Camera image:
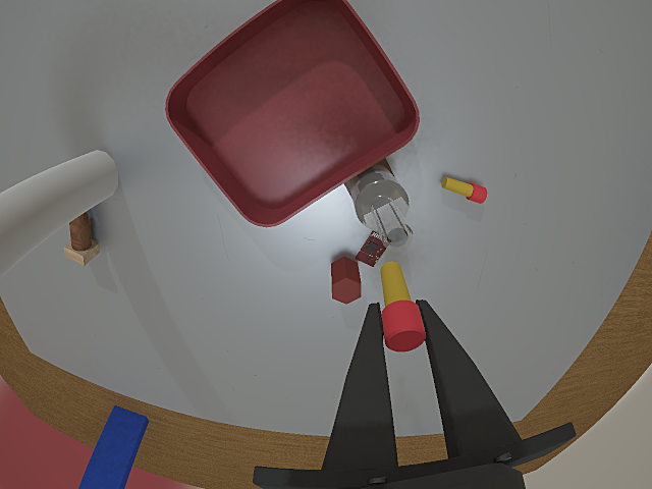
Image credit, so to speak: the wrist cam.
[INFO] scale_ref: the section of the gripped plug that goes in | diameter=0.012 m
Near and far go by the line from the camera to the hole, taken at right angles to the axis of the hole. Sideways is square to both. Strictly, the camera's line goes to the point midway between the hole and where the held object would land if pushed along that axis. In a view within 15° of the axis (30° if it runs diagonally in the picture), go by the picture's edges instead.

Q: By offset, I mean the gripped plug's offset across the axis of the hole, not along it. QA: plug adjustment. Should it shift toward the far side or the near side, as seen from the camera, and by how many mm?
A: Near side, 2.1 mm
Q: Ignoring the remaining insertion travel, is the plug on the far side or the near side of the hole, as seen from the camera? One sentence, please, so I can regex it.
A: It is on the far side.
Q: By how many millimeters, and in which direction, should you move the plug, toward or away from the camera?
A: 2.1 mm toward the camera
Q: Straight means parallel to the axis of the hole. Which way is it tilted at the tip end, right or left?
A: right
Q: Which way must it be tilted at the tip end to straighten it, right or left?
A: left
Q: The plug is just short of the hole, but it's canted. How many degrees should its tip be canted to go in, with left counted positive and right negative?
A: +4°
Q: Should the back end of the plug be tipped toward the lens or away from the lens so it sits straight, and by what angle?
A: Toward the lens, 6°
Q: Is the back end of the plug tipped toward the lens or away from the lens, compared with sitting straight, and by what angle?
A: Away from the lens, 6°
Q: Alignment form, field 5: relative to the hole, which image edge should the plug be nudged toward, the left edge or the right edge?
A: Right edge
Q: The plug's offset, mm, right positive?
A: -9.9 mm
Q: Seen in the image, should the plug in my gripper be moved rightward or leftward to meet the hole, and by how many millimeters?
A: Rightward, 9.9 mm
